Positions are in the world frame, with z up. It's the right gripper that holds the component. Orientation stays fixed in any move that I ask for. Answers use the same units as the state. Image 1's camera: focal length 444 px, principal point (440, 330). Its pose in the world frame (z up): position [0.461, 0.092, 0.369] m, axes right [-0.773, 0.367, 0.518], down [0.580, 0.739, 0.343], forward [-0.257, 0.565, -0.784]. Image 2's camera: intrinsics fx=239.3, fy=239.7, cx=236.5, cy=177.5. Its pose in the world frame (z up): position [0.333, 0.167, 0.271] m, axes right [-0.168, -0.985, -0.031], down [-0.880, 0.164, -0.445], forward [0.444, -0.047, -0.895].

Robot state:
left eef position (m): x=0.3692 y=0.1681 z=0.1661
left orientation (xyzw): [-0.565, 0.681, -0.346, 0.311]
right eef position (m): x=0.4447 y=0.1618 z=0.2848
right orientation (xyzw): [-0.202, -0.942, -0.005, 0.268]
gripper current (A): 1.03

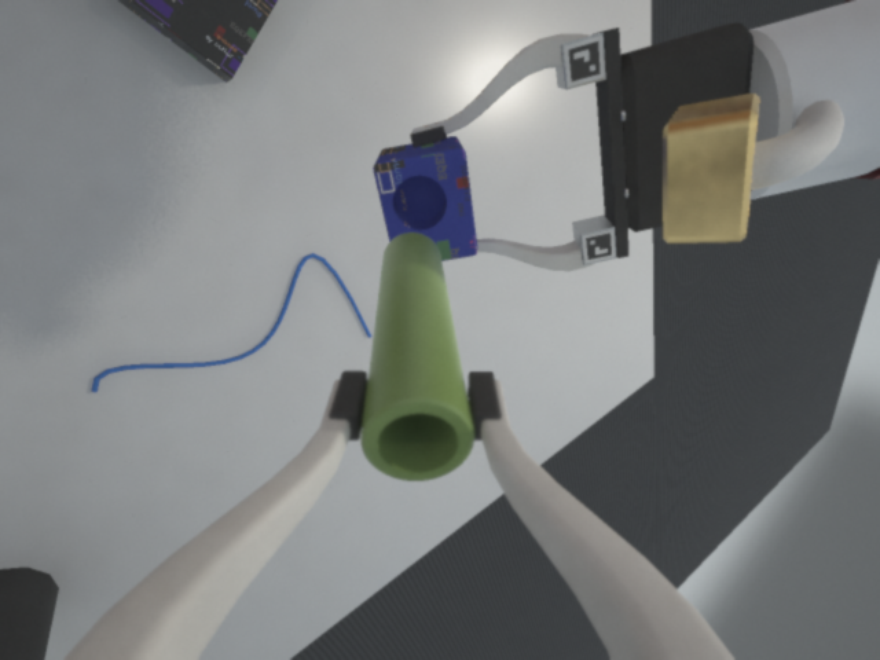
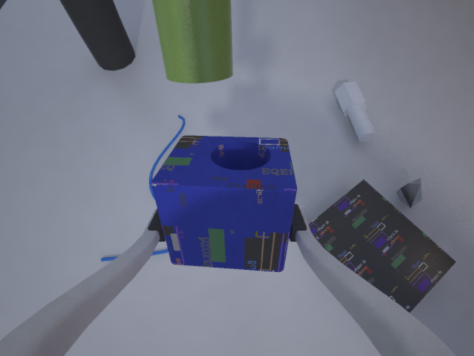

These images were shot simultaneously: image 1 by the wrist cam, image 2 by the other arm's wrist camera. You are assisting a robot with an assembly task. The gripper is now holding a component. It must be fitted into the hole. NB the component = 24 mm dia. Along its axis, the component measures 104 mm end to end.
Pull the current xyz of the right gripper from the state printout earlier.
x=0.4447 y=0.1618 z=0.2848
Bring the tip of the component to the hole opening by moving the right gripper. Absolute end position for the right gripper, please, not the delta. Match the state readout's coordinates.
x=0.4221 y=0.1513 z=0.2632
